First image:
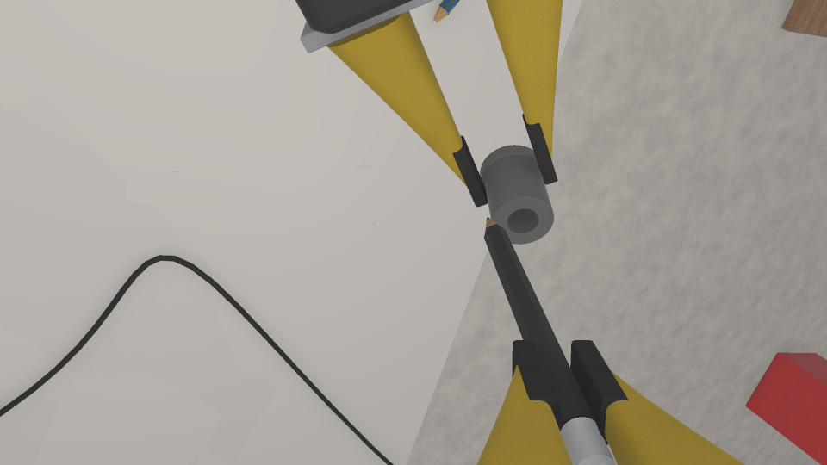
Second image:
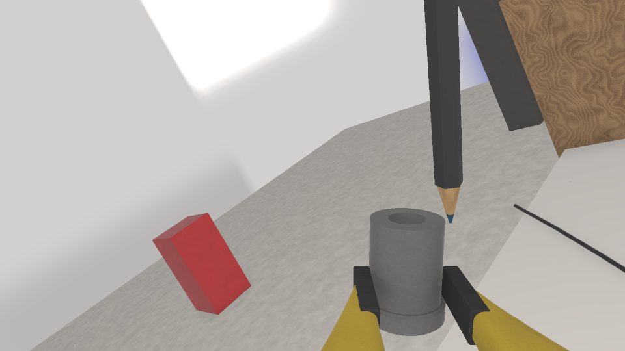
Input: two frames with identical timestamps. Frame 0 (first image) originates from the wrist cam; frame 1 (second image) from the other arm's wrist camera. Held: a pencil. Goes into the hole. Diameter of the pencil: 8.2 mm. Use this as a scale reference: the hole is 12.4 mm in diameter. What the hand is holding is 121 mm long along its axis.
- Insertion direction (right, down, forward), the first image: [-0.01, -0.65, 0.76]
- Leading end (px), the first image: (487, 218)
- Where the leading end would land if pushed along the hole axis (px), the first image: (487, 216)
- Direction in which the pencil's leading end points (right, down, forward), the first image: [-0.06, -0.43, 0.90]
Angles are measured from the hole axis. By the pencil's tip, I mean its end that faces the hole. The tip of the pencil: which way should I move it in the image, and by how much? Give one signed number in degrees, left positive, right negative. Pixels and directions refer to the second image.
5°
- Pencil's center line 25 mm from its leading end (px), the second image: (447, 147)
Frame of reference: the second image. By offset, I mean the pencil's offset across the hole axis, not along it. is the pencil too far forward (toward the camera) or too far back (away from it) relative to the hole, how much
too far forward, 4.6 mm
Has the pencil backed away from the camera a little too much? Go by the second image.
No
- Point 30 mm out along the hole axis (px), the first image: (535, 276)
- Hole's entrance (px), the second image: (406, 218)
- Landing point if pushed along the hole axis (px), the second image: (450, 225)
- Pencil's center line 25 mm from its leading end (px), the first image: (500, 248)
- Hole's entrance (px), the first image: (522, 221)
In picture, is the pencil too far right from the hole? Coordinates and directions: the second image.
Yes
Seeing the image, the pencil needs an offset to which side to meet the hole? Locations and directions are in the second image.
The left
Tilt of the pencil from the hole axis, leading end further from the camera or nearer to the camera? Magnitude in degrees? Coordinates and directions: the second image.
14° further
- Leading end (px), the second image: (450, 222)
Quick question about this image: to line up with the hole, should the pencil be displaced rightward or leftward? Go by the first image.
It should be displaced rightward.
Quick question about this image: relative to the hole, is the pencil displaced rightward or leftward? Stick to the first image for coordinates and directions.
It's displaced leftward.
